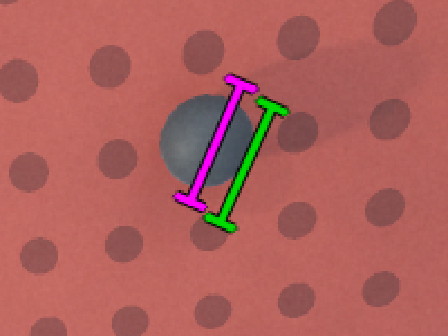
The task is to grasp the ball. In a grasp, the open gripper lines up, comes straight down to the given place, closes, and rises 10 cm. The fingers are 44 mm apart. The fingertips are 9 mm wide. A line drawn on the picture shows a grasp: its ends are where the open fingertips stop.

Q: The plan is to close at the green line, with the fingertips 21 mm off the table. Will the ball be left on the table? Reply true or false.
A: true
